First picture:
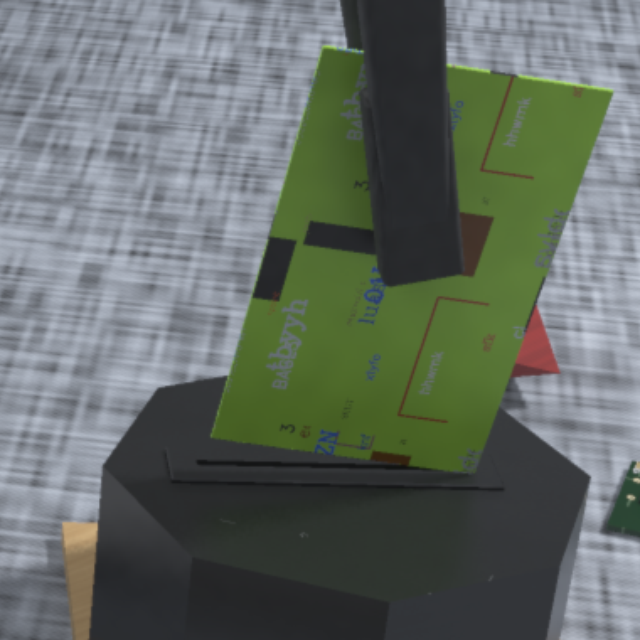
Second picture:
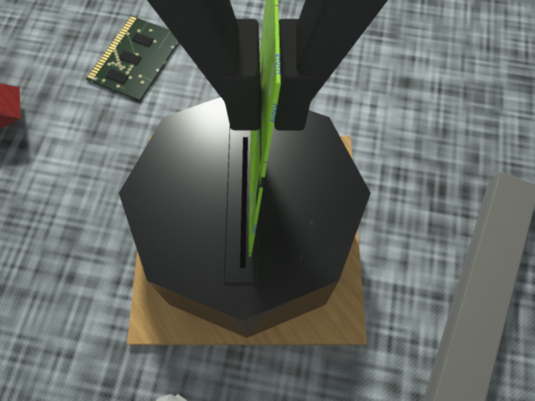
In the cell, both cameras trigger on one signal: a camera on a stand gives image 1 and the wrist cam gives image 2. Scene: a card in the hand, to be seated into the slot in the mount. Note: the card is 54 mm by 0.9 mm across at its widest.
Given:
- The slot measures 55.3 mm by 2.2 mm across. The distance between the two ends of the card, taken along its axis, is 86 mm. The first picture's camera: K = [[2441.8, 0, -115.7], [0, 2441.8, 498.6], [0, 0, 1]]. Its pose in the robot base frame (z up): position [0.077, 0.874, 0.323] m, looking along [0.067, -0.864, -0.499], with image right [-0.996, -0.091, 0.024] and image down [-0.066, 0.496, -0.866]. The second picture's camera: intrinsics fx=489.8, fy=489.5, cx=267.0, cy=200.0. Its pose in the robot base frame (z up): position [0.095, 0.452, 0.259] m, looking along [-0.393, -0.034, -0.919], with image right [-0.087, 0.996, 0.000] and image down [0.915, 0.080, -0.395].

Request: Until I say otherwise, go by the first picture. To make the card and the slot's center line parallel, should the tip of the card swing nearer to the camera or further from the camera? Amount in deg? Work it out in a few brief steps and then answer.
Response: If it were straight, the card would be seen about 62° from end-on
It's seen about 58° from end-on
Its rear end leans 62 - 58 = 4° nearer to the camera, so its tip points further from the camera
Answer: nearer, 4°
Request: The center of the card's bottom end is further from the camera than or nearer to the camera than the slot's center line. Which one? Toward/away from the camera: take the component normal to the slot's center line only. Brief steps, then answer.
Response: The first picture: tip at (342, 455), slot at (333, 465)
The second picture: tip at (250, 192), slot at (244, 198)
Let g be the gap along the axis, d the offset away from the first picture's camera, and s the offset to the right in the first picture
s ≈ 1.6 mm
In the first picture it looks 2.2 mm out along the axis: 0.88 g + 0.48 d = 2.2
In the second picture it looks 2.7 mm across the axis (right is positive): -0.94 d + 0.33 s = 2.7
Solving: g = 3.8 mm, d = -2.3 mm
Answer: nearer
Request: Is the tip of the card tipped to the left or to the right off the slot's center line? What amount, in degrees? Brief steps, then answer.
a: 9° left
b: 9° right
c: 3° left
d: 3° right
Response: Tip at (342, 455)
50 mm back along its center line: (413, 240)
If it were straight, that would be at (373, 225)
The difference has a component of 40.8 px to the right
At about 5.38 px/mm, that's 40.8 / 5.38 = 7.6 mm
Its rear end leans asin(7.6 / 50) = 9° that way, so its tip points to the left
Answer: a
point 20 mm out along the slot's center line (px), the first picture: (344, 377)
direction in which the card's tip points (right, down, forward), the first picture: [-0.16, 0.80, 0.58]
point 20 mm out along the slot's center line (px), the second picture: (241, 176)
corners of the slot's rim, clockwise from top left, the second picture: (242, 137), (248, 137), (245, 267), (239, 267)
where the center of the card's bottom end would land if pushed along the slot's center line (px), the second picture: (251, 196)
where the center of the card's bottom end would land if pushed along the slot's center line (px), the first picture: (340, 472)
